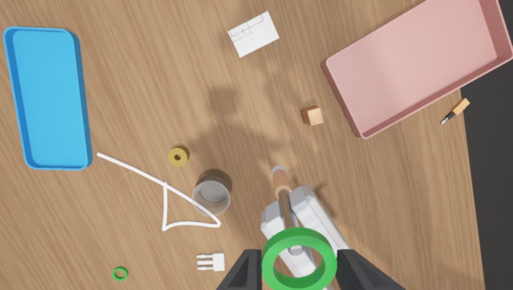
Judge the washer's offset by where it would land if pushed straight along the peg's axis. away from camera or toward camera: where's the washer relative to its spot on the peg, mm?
toward camera, 5.7 mm
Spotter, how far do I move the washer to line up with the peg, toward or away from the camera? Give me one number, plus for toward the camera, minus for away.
-5.7 mm
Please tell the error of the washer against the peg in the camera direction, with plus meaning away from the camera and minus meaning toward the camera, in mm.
-5.7 mm
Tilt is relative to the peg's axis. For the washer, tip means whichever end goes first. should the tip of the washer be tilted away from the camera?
yes
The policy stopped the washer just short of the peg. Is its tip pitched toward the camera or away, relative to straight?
Its tip is pitched toward the camera.
